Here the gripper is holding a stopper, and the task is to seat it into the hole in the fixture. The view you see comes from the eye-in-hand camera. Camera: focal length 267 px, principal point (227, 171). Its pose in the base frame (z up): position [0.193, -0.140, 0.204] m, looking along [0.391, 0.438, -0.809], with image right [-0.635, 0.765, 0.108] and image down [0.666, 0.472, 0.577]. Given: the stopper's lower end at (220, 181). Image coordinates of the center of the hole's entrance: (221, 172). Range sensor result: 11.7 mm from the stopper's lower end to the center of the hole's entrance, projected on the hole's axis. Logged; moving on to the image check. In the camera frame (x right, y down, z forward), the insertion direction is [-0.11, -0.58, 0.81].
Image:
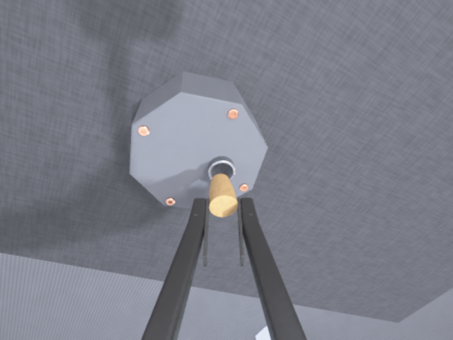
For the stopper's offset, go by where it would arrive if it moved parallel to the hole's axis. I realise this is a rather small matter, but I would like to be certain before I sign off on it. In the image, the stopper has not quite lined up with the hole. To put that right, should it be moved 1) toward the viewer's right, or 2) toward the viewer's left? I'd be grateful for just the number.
1

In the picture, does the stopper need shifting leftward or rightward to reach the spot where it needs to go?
It needs shifting rightward.

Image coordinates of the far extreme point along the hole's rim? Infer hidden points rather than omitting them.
(223, 181)

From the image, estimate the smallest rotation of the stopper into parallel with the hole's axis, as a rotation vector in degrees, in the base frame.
[0, 0, 0]

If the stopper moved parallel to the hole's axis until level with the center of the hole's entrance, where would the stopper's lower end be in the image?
(218, 170)

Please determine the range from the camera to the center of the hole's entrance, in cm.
18.6 cm

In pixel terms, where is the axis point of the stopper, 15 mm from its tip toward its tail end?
(222, 196)

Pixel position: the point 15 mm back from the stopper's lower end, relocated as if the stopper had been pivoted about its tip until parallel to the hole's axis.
(222, 196)

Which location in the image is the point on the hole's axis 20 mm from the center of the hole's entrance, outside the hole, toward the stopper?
(224, 190)

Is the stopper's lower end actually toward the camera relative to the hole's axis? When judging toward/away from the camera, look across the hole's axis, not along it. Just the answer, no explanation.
yes

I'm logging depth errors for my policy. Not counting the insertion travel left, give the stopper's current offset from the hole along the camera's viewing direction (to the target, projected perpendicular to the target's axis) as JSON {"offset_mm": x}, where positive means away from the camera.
{"offset_mm": -2}

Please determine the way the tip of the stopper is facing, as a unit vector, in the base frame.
[0.00, 0.00, -1.00]
